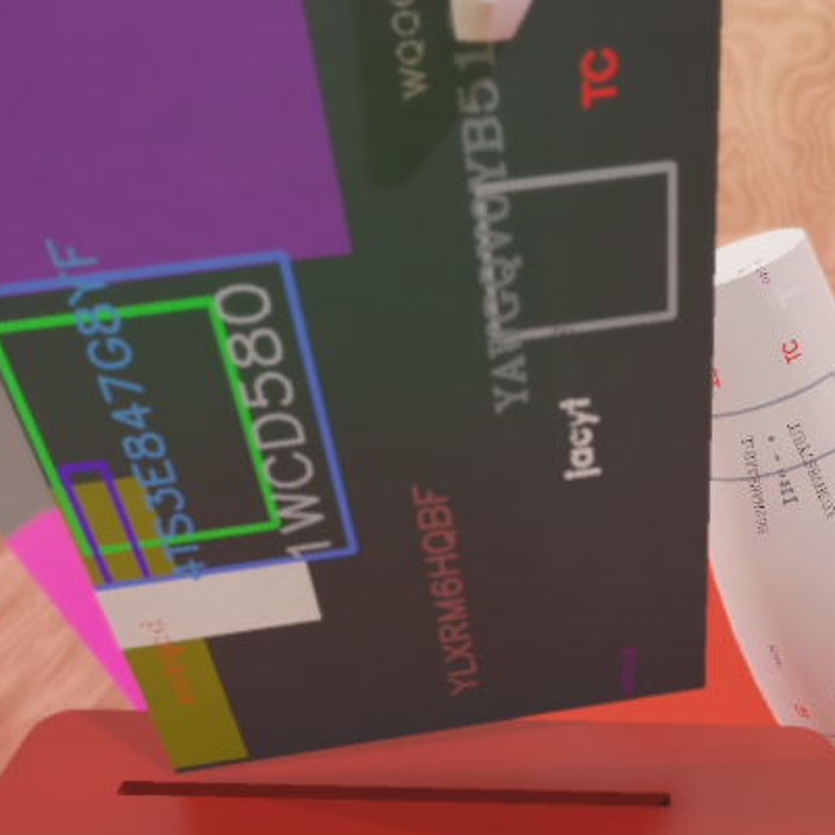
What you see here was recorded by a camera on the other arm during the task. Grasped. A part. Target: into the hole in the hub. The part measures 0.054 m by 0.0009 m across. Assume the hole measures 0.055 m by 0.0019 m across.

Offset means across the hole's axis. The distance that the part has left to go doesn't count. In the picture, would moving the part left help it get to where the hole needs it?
Yes
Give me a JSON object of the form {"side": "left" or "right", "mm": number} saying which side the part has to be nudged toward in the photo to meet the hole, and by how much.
{"side": "left", "mm": 5.2}
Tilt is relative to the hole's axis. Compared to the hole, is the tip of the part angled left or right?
Right.
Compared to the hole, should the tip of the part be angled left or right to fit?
Left.
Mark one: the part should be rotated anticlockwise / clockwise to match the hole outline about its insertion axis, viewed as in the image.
clockwise
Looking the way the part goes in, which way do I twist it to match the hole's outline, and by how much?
Clockwise, 8°
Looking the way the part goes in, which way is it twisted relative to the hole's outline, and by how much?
Counterclockwise, 8°
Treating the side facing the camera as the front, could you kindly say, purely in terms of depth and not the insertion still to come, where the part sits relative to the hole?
Behind it
